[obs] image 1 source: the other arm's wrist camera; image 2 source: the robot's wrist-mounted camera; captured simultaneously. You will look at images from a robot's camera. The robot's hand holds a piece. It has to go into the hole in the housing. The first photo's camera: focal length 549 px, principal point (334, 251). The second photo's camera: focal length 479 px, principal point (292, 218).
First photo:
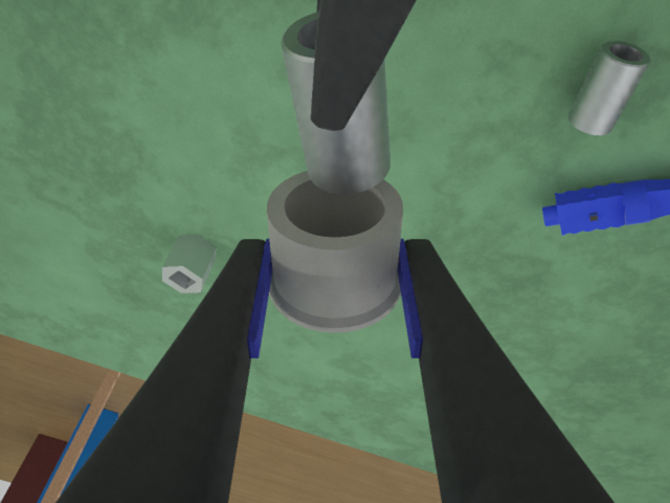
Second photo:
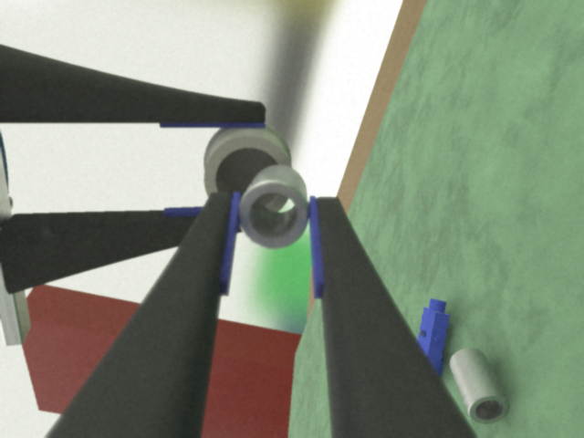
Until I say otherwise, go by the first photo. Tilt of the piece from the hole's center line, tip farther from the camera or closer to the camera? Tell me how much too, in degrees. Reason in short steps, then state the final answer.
If it were straight, the piece would be seen about 57° from end-on
It's seen about 50° from end-on
Its rear end leans 57 - 50 = 7° closer to the camera, so its tip points farther from the camera
=> 7° farther
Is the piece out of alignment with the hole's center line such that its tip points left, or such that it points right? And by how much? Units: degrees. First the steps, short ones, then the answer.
Tip at (348, 165)
10 mm back along its center line: (343, 127)
If it were straight, that would be at (349, 123)
The difference has a component of 5.8 px left
At about 4.87 px/mm, that's 5.8 / 4.87 = 1.2 mm
Its rear end leans asin(1.2 / 10) = 7° that way, so its tip points right
=> 7° right
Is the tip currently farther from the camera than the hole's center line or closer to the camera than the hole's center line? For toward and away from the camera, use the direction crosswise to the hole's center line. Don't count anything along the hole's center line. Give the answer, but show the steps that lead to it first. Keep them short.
The first photo: tip at (348, 165), hole at (334, 204)
The second photo: tip at (279, 193), hole at (249, 180)
Let g be the gap along the axis, d the offset away from the first photo's camera, and s the offset to the right in the first photo
s ≈ 2.9 mm
In the first photo it looks 8.6 mm out along the axis: 0.8 g + 0.6 d - 0.01 s = 8.6
In the second photo it looks 9.0 mm across the axis (right is positive): 0.99 d - 0.1 s = 9.0
Solving: g = 3.7 mm, d = 9.4 mm
=> farther
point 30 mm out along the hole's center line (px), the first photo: (334, 65)
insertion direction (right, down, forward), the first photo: [0.00, 0.75, 0.67]
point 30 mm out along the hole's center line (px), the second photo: (251, 212)
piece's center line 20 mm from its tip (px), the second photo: (275, 206)
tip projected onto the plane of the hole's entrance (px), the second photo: (278, 190)
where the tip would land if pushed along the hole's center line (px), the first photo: (348, 179)
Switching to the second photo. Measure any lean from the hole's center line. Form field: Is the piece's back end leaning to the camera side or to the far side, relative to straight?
The back end leans 8° to the camera side.
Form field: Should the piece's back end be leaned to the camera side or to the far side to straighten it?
The back end should be leaned 8° to the far side.
